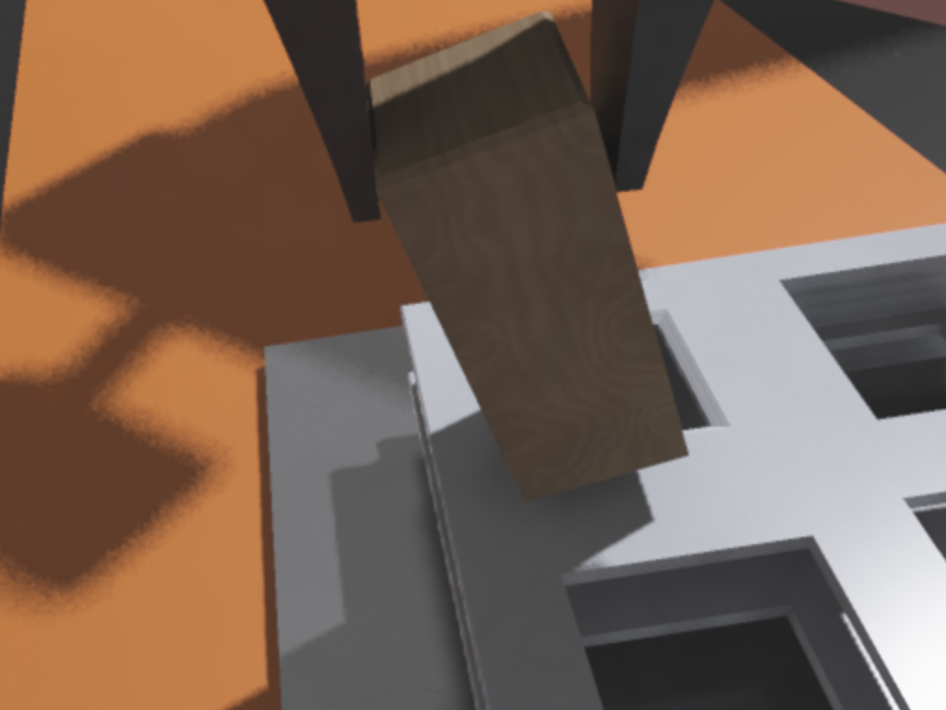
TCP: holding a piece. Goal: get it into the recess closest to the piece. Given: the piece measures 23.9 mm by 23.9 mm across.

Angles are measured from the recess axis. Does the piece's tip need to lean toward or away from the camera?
It needs to lean toward the camera.
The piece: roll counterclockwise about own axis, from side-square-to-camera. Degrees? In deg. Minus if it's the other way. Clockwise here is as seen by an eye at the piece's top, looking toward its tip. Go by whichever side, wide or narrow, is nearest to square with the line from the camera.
-3
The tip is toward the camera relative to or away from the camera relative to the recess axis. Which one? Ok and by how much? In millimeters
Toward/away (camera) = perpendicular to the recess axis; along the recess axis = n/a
15.3 mm toward
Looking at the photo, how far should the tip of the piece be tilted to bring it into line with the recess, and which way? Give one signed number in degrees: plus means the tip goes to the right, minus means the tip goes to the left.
-15°
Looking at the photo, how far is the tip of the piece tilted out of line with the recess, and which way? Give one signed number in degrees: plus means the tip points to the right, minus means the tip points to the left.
15°
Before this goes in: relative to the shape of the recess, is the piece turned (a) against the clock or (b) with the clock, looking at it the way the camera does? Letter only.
b
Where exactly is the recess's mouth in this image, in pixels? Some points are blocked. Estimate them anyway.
[609, 377]
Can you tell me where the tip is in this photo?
[589, 422]
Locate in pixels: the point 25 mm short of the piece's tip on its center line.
[546, 307]
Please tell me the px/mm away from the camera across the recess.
4.2
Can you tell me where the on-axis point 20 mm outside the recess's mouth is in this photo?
[618, 282]
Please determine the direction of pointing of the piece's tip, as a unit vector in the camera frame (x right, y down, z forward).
[0.38, 0.67, 0.64]
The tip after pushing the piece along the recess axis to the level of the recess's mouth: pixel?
[587, 443]
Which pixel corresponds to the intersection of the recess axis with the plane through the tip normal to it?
[611, 355]
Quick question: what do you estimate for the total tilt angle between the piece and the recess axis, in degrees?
16
